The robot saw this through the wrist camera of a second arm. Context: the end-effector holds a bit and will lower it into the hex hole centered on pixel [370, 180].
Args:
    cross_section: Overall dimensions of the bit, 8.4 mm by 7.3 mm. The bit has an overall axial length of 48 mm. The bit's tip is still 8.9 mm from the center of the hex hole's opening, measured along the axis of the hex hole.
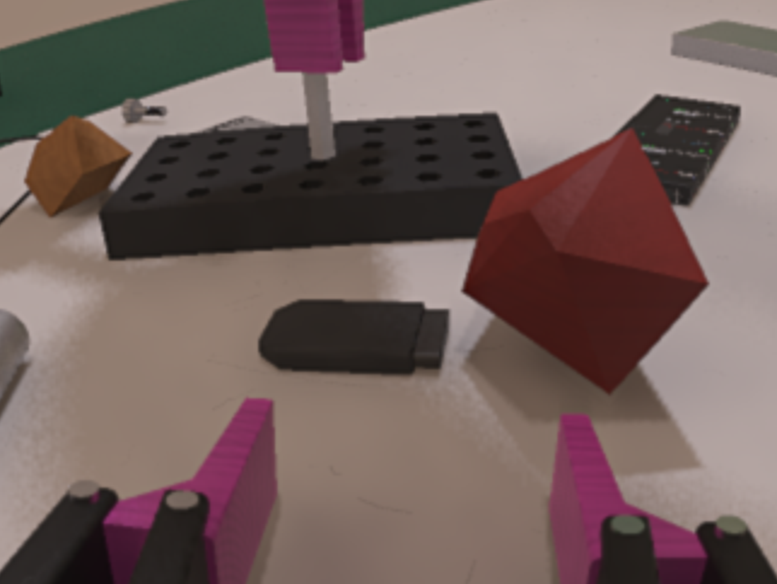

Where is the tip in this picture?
(323, 155)

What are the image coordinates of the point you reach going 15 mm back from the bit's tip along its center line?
(318, 111)

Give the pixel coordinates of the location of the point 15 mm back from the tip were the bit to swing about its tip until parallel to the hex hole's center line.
(319, 109)

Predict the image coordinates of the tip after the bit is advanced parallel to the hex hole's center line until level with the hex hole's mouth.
(326, 182)

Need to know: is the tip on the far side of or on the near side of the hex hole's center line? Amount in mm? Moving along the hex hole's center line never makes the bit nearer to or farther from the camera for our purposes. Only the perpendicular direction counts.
far side, 2.2 mm

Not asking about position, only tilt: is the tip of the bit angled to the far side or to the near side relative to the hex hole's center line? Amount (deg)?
far side, 6°
